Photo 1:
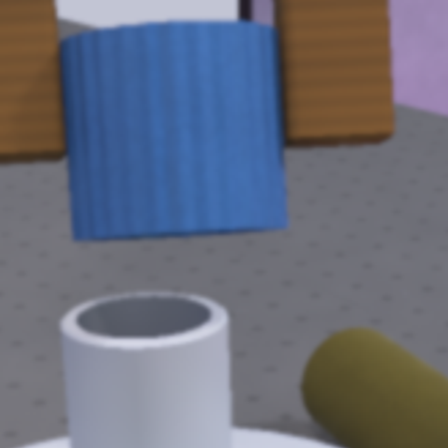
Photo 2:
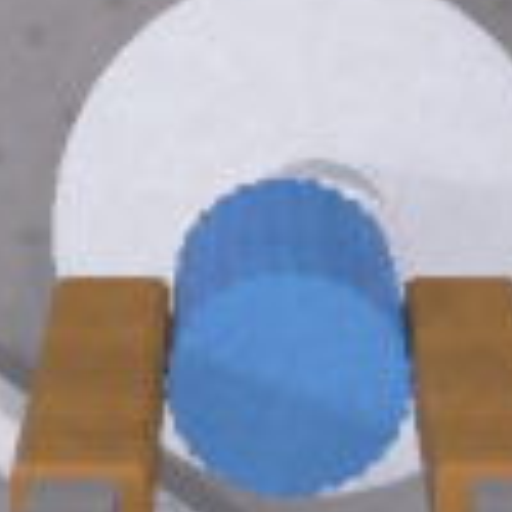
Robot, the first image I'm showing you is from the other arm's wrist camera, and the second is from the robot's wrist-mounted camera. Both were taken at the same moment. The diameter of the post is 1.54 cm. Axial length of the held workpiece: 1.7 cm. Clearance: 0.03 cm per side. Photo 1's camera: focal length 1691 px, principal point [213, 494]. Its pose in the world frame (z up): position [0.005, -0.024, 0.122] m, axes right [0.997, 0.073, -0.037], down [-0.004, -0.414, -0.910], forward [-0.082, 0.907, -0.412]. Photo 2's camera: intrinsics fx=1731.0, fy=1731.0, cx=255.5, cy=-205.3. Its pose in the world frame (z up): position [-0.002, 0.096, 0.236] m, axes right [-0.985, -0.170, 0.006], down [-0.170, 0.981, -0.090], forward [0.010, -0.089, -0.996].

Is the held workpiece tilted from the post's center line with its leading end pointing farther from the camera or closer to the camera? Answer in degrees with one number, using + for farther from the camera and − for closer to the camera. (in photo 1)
-17
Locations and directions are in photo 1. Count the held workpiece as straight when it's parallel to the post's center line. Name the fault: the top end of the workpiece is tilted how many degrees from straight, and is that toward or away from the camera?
17 degrees away from the camera
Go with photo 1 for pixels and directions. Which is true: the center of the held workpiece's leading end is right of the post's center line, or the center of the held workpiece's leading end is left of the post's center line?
Right
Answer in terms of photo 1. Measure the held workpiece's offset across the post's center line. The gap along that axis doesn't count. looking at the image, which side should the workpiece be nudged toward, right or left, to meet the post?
left
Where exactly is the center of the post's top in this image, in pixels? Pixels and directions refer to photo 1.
[143, 316]
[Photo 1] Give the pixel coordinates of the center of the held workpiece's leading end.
[180, 234]
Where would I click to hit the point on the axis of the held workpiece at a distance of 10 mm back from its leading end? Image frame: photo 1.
[173, 122]
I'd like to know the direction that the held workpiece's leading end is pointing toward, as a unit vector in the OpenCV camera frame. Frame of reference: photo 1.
[0.06, 0.99, 0.13]
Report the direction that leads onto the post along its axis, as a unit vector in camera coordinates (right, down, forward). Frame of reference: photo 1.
[0.04, 0.91, 0.41]
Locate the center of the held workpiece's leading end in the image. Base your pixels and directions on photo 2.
[284, 279]
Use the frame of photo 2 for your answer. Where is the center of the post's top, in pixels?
[323, 264]
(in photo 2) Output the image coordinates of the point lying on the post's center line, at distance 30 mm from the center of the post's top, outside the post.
[340, 336]
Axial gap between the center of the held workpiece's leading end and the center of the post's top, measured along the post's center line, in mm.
7.5 mm
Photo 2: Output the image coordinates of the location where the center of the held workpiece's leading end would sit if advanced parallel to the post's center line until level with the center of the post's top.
[283, 264]
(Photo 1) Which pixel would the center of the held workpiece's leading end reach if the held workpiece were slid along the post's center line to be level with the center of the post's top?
[184, 314]
